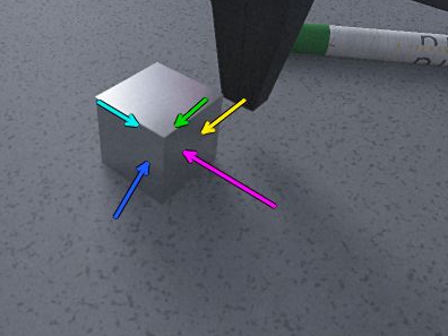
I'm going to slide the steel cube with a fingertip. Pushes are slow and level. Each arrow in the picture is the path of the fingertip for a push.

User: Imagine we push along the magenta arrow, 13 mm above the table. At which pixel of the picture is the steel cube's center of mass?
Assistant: [159, 130]

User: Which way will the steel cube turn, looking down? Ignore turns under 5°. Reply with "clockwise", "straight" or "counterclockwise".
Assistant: straight
